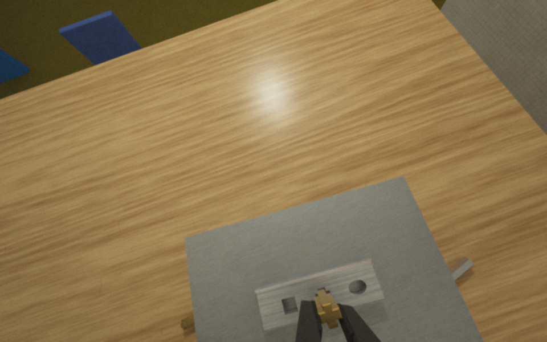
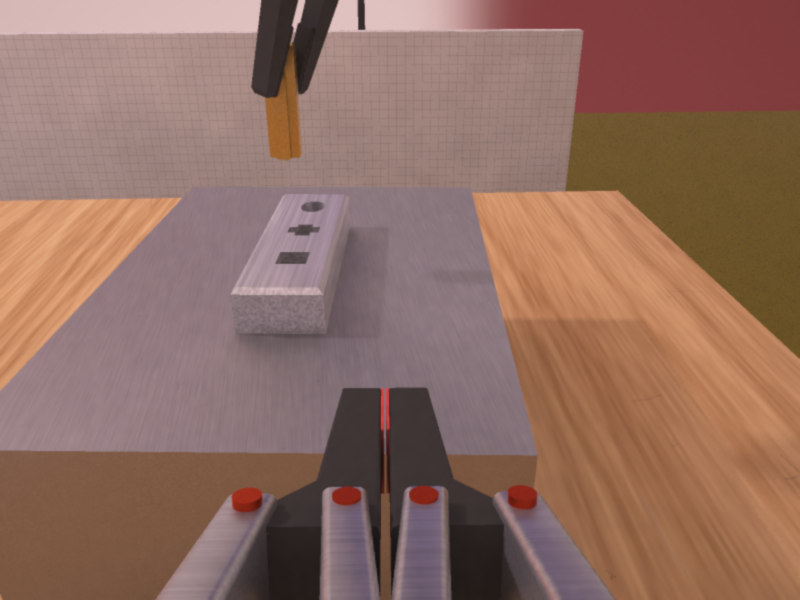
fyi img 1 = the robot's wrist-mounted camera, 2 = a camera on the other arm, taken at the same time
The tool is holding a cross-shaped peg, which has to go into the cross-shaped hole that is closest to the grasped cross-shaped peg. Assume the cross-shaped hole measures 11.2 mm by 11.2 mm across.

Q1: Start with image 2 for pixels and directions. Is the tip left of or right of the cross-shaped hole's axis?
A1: Left
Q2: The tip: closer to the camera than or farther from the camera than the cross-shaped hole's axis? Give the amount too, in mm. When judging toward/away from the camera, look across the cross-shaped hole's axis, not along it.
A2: 0.9 mm closer
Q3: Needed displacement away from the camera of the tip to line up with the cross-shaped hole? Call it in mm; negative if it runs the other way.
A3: 0.9
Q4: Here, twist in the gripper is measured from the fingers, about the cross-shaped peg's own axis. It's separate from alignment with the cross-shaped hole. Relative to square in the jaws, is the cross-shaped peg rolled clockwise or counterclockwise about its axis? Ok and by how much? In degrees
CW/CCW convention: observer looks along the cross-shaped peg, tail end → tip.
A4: 21° counterclockwise
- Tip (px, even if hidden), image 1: [323, 299]
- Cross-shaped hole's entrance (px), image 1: [323, 296]
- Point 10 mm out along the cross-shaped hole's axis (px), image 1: [324, 299]
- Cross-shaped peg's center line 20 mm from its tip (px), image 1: [326, 307]
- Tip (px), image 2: [286, 156]
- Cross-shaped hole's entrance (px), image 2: [303, 229]
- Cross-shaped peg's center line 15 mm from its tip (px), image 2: [283, 112]
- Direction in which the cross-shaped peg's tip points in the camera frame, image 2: [0.00, 0.89, 0.45]
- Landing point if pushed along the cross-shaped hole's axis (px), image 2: [292, 231]
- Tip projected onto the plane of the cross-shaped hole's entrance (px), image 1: [319, 290]
